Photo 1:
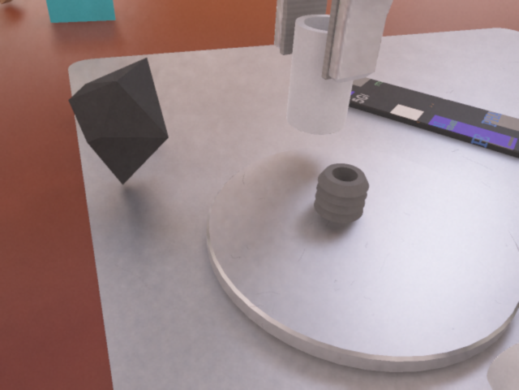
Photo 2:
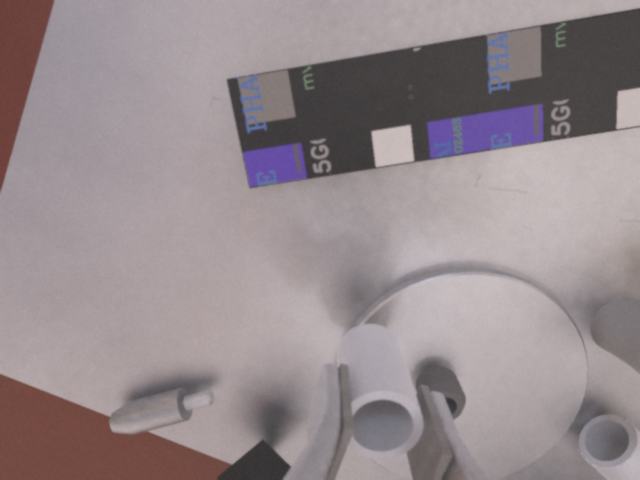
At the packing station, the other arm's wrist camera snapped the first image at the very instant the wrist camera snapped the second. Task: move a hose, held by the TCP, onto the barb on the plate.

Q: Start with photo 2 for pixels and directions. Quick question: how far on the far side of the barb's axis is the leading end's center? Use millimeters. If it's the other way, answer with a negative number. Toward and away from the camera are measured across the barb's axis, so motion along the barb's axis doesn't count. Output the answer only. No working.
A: -28.4
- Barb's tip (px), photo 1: (344, 174)
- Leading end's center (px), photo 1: (315, 120)
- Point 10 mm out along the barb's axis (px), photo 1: (350, 145)
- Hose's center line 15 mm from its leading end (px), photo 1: (321, 81)
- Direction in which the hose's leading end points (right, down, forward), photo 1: [-0.05, 0.81, 0.59]
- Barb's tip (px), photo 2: (445, 407)
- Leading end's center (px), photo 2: (369, 352)
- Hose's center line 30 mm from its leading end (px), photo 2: (379, 414)
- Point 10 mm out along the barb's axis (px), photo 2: (453, 428)
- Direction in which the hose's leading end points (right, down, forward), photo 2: [0.01, -0.30, 0.96]
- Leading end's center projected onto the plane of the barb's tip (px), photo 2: (369, 352)
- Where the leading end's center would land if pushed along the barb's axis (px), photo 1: (315, 121)
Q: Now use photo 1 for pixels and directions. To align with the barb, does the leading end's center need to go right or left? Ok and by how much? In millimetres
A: Right, 12.3 mm
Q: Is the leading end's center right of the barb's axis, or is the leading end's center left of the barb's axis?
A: Left
